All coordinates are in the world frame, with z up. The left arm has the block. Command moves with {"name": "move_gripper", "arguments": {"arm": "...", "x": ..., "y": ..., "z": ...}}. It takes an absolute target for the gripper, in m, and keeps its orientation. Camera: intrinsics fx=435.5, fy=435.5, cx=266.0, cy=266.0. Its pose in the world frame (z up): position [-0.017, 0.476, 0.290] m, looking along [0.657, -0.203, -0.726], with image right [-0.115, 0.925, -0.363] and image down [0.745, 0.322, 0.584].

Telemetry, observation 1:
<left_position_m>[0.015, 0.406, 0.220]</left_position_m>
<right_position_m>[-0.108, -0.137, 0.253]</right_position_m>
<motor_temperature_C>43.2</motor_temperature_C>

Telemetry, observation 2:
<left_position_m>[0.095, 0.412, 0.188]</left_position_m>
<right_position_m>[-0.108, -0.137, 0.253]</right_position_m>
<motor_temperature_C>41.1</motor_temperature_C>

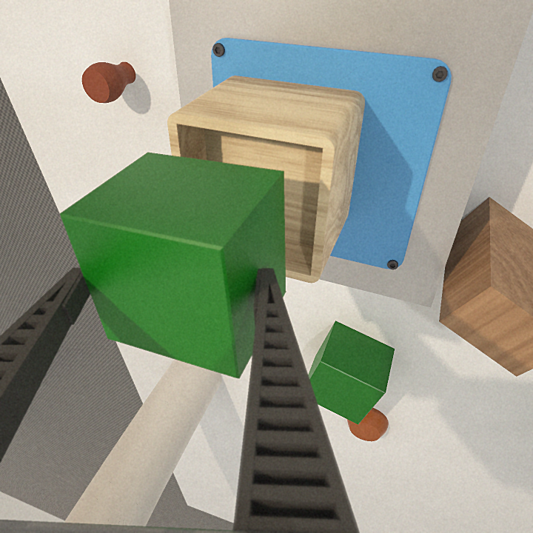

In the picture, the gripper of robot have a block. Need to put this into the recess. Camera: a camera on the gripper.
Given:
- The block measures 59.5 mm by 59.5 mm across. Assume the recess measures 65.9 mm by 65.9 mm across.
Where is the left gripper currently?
[0.095, 0.412, 0.188]
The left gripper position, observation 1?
[0.015, 0.406, 0.220]
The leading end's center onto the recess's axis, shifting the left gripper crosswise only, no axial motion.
{"name": "move_gripper", "arguments": {"arm": "left", "x": 0.094, "y": 0.416, "z": 0.188}}
